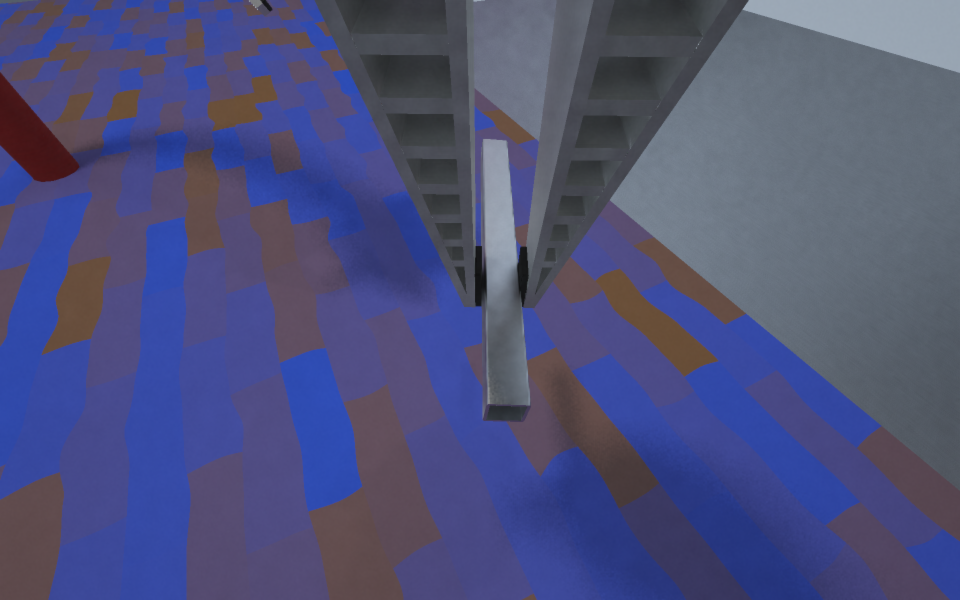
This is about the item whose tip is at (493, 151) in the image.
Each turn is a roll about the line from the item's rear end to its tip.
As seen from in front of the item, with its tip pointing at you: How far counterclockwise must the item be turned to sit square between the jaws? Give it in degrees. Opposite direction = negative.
-5
